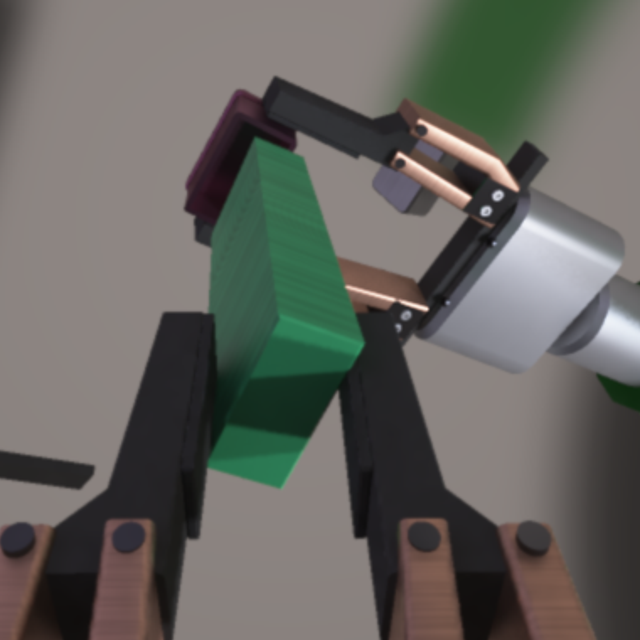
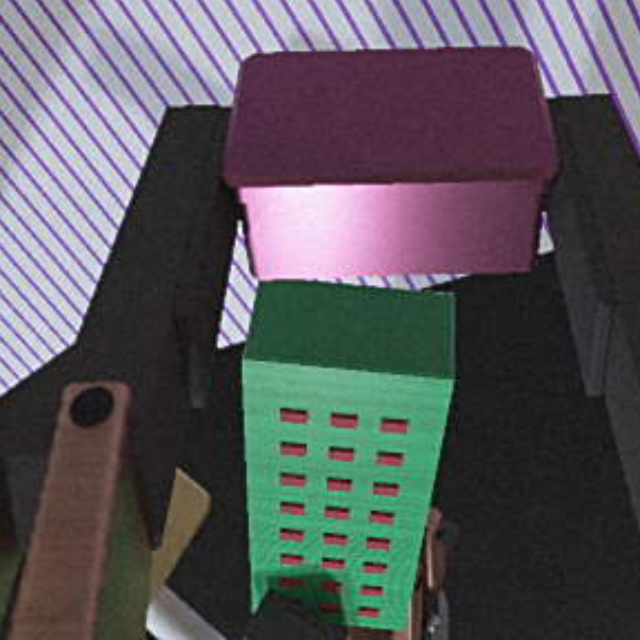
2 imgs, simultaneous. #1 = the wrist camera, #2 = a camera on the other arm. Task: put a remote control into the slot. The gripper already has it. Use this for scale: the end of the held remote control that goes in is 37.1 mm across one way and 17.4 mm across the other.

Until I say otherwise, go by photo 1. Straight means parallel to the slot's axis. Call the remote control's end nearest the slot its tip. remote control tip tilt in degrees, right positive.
-3
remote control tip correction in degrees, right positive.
3
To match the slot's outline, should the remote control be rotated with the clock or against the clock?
with
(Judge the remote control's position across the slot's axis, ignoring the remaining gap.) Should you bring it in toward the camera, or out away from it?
Out away from it
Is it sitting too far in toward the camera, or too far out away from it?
Too far in toward the camera
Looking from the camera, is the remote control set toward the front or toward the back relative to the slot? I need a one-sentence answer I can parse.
It is set toward the front.
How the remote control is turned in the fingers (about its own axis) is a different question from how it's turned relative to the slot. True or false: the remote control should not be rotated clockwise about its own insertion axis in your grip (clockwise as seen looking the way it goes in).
True
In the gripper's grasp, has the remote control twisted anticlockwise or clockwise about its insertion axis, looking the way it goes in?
Clockwise
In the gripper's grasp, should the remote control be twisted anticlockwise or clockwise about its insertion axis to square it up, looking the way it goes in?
Anticlockwise
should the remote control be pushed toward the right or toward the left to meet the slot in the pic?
toward the left
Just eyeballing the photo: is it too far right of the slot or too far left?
It's too far right.
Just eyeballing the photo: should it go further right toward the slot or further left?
It should go further left.
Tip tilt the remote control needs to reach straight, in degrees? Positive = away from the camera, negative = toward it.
-4°
